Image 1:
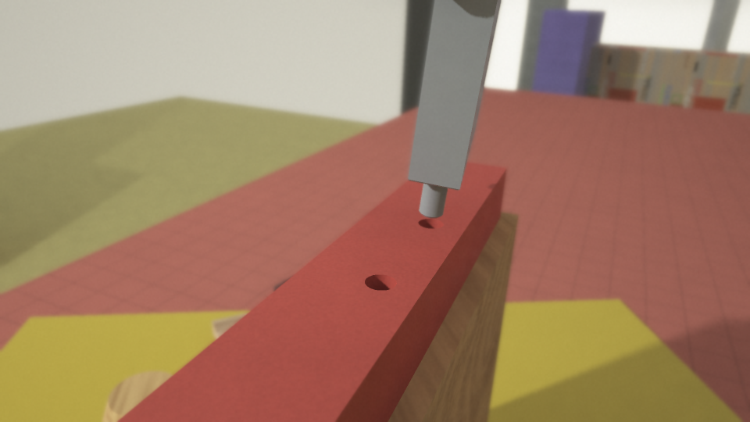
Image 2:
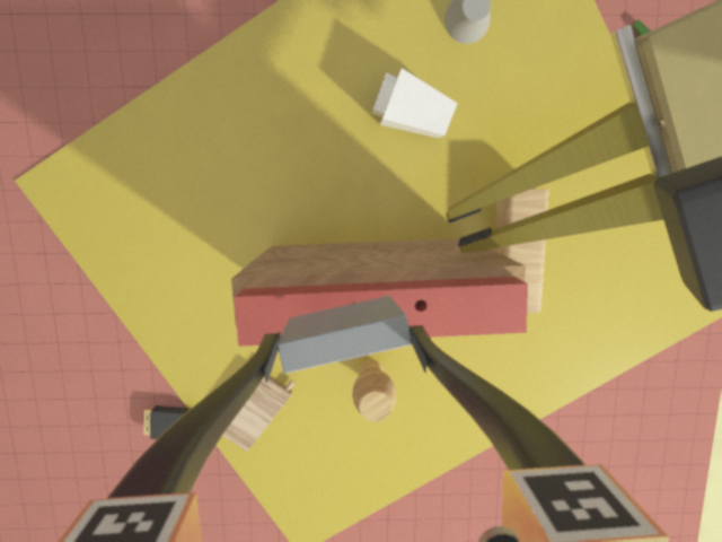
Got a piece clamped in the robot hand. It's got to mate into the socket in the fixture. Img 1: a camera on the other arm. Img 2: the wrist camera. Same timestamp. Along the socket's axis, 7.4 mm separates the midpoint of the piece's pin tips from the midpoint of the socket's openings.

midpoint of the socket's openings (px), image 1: [408, 249]
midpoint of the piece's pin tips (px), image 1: [440, 187]
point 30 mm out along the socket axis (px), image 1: [418, 112]
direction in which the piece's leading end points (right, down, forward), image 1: [-0.11, 0.89, 0.45]
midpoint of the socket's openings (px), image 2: [387, 307]
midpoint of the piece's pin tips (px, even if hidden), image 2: [341, 313]
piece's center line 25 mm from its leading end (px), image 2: [343, 325]
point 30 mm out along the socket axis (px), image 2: [393, 326]
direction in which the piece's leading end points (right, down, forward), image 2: [-0.06, -0.09, 0.99]
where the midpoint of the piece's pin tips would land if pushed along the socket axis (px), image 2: [342, 309]
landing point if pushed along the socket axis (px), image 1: [437, 215]
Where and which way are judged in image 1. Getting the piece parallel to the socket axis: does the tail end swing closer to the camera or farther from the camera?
farther
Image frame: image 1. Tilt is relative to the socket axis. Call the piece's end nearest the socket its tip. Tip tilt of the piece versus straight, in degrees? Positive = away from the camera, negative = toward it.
+3.9°
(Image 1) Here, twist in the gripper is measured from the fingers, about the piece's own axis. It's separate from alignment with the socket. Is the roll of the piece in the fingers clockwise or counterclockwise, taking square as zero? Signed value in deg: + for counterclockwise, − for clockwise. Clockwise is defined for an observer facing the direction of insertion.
+9.4
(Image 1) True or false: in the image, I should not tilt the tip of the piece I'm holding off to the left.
True
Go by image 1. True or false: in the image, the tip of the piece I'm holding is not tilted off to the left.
False
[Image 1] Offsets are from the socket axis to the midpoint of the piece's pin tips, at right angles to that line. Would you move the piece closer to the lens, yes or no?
Yes
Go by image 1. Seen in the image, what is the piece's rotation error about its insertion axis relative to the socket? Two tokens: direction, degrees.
anticlockwise 9.4
